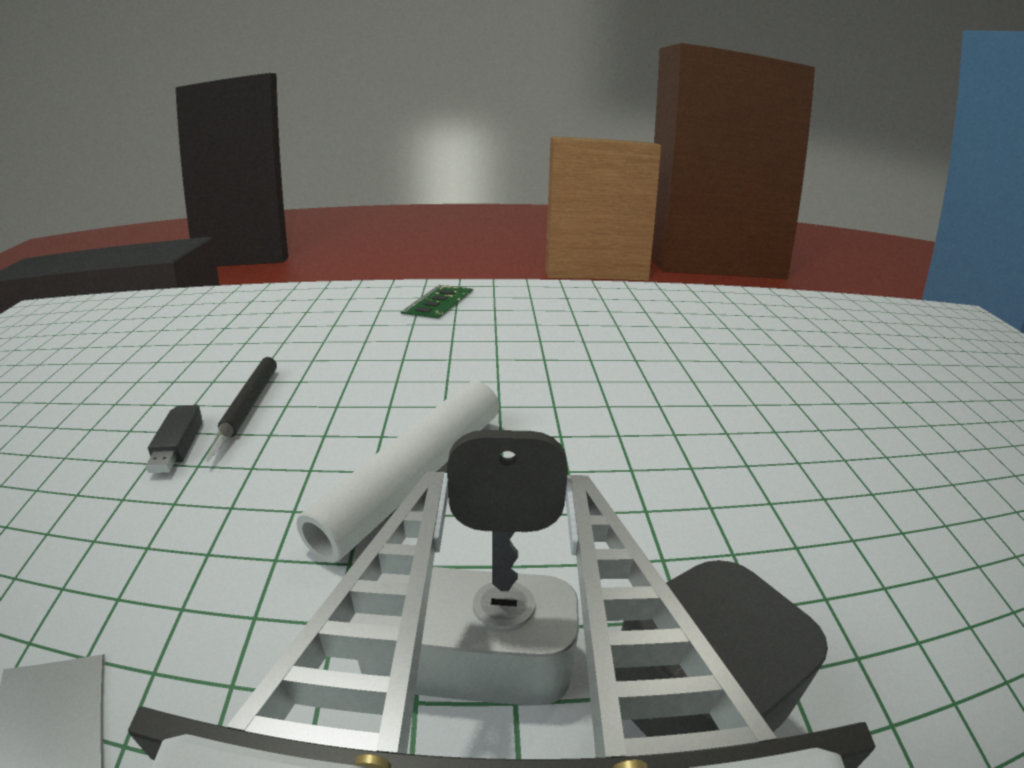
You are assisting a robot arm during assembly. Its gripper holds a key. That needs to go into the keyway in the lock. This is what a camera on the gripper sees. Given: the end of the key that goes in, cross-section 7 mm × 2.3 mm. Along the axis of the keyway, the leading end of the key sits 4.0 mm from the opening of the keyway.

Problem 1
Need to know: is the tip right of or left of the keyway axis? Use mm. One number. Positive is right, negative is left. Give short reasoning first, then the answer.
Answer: Tip at (504, 588), keyway at (504, 602)
Gap along the axis ≈ 4.0 mm
Pushed straight in, it lands at (504, 598)
Its miss has a component of 0.5 px right
Scale that way ≈ 3.61 px/mm
Offset = 0.5 / 3.61 = 0.1 mm
Final answer: 0.1
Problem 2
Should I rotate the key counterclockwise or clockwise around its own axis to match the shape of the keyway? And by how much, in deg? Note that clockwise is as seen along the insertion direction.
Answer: Clockwise, 4°
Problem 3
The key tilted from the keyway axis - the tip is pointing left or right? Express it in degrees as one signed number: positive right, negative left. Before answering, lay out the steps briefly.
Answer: Tip at (504, 588)
50 mm back along its center line: (508, 436)
If it were straight, that would be at (508, 436)
The difference has a component of 0.0 px right
At about 4.47 px/mm, that's 0.0 / 4.47 = 0.0 mm
Its back end leans asin(0.0 / 50) = 0° that way
Final answer: 0
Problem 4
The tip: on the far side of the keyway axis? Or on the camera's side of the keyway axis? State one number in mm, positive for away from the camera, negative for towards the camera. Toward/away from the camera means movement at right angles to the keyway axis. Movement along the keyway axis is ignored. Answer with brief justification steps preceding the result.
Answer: Tip at (504, 588), keyway at (504, 602)
Gap along the axis ≈ 4.0 mm
Pushed straight in, it lands at (504, 598)
Its miss has a component of 4.5 px away from the camera
Scale that way ≈ 2.65 px/mm
Offset = 4.5 / 2.65 = 1.7 mm
Final answer: 1.7
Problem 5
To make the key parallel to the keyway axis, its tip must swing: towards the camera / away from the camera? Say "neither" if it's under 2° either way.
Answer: neither
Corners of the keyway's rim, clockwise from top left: (491, 598), (517, 599), (516, 606), (490, 605)
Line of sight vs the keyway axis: 41°
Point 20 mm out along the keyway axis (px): (505, 551)
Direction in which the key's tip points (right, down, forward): [-0.02, 0.89, 0.46]
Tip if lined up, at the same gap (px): (504, 593)
